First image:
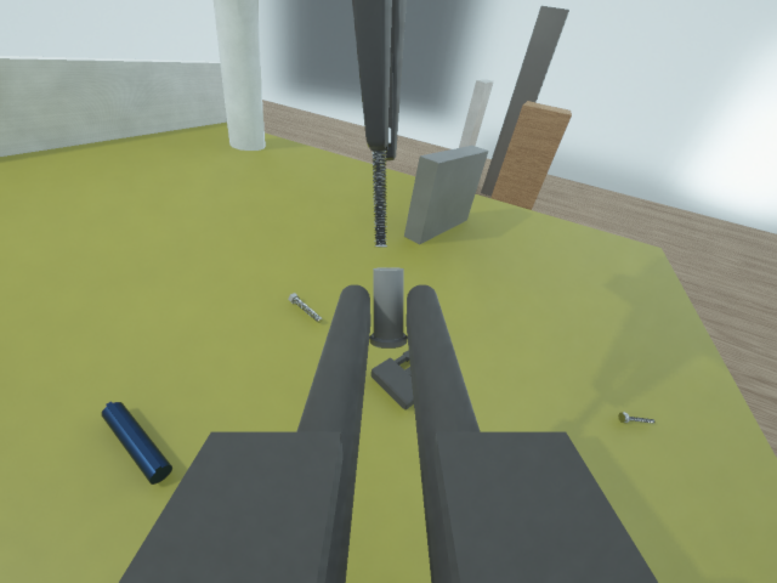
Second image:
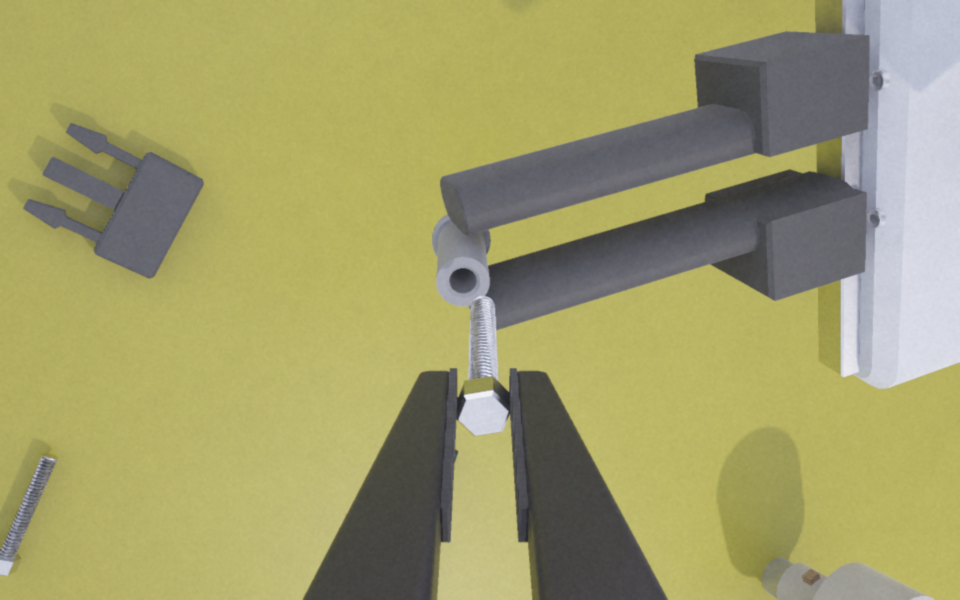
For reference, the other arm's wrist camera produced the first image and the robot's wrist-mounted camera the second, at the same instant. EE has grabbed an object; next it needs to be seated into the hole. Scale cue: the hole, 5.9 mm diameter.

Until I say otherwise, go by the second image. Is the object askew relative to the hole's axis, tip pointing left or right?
right
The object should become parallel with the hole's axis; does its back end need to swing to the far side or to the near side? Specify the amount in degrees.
near side, 1.1 deg
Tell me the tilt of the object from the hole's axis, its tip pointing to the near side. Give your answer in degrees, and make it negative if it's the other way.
1.1
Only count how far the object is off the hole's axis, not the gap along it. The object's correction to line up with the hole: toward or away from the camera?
Toward
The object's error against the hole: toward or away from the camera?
Away
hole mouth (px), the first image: (388, 269)
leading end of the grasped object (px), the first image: (380, 247)
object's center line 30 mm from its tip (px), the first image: (379, 157)
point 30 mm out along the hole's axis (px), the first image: (388, 183)
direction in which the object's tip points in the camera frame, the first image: [0.01, 0.99, 0.13]
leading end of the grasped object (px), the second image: (482, 306)
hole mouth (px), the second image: (463, 282)
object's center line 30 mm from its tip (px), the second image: (483, 385)
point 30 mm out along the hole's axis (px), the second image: (465, 349)
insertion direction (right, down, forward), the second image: [-0.04, -0.41, 0.91]
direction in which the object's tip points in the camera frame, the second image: [0.00, -0.43, 0.90]
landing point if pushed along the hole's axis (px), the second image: (481, 290)
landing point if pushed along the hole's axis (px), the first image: (380, 270)
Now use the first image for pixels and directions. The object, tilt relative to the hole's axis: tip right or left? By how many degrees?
right, 0.7 deg
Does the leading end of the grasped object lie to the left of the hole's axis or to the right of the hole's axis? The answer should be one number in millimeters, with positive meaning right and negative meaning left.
-3
